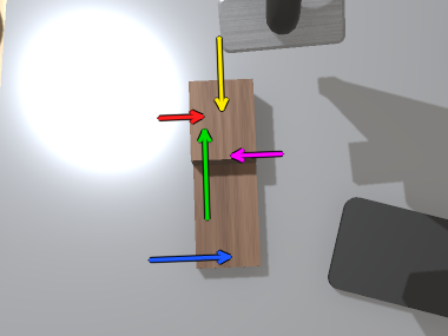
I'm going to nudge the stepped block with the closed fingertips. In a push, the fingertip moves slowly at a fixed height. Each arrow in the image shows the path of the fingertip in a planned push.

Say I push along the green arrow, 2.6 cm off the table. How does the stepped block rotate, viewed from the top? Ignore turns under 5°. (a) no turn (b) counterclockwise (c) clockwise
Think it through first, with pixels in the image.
The push goes from [207, 218] to [204, 131].
In the image, it goes mostly up.
The center of mass is at [224, 157].
The push's line passes left of the center of mass.
Pushing up, left of the center of mass, turns it clockwise.
Answer: c
